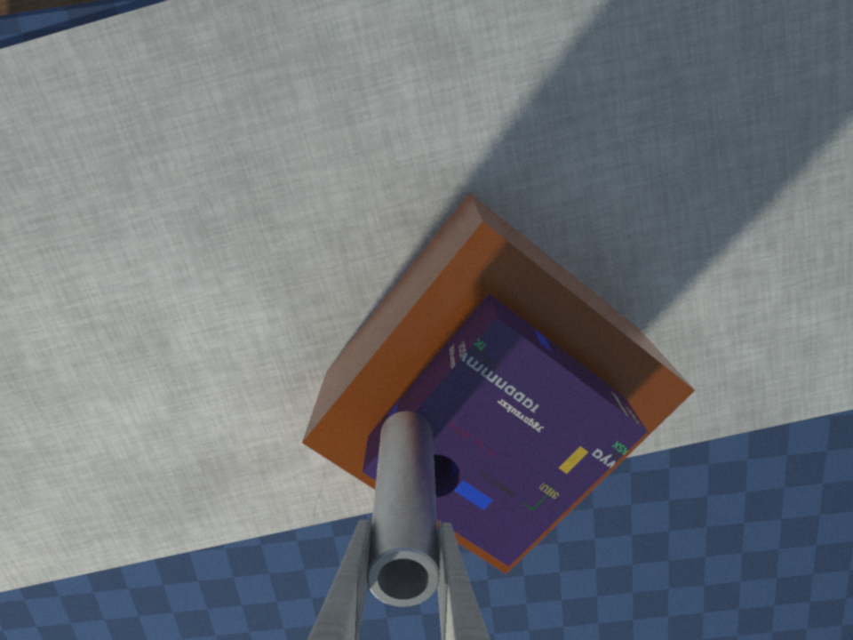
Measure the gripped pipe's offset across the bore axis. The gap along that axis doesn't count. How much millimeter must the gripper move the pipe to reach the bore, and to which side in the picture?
10.1 mm to the right
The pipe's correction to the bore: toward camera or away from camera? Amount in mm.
Away from camera, 17.4 mm.
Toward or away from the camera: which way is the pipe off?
Toward the camera
